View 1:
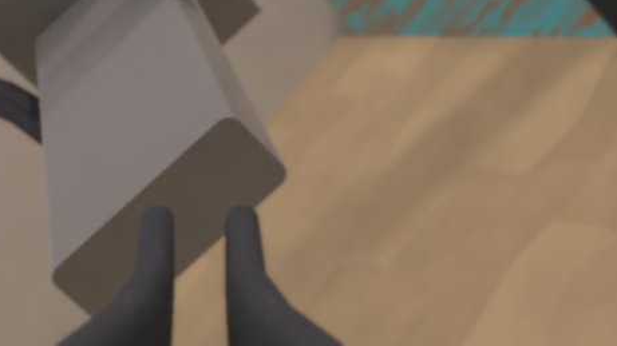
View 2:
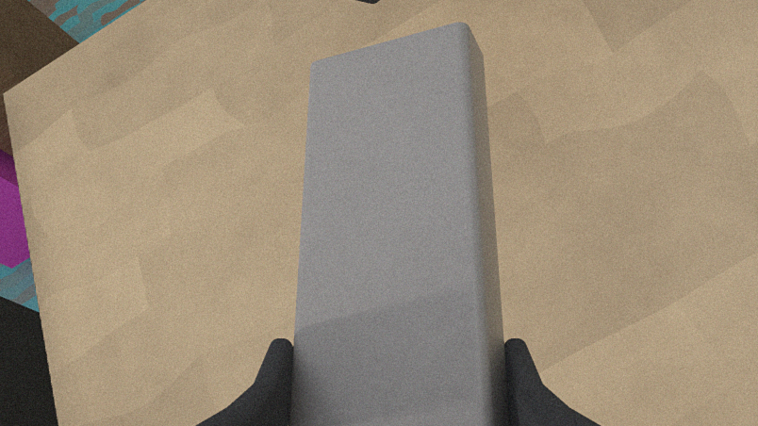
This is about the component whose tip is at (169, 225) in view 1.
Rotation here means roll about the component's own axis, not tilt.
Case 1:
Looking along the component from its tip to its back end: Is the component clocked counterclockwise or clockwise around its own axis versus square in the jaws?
clockwise
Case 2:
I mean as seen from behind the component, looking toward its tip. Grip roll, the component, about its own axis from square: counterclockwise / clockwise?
counterclockwise
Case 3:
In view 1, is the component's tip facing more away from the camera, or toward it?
toward
